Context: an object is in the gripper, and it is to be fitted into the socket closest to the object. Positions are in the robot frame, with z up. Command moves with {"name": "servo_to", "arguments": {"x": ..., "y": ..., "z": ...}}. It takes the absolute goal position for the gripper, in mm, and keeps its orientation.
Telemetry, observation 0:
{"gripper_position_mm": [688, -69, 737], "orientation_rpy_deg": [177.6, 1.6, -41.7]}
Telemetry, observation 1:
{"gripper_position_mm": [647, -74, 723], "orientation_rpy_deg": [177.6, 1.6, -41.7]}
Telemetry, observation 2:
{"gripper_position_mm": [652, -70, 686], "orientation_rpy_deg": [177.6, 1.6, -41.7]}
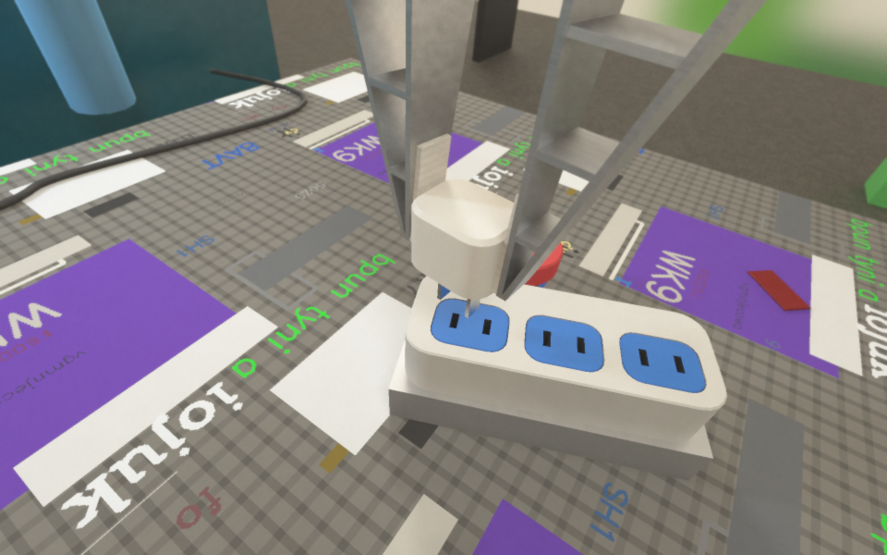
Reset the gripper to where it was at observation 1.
{"name": "servo_to", "arguments": {"x": 647, "y": -74, "z": 723}}

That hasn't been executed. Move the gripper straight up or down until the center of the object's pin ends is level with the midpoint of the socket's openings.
{"name": "servo_to", "arguments": {"x": 652, "y": -70, "z": 673}}

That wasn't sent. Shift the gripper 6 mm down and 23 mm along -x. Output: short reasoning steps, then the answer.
Now at [652, -70, 686]
Move by [-23, 0, -6]
x: 652 - 23 = 629
y: -70 + 0 = -70
z: 686 - 6 = 680
Answer: {"name": "servo_to", "arguments": {"x": 629, "y": -70, "z": 680}}
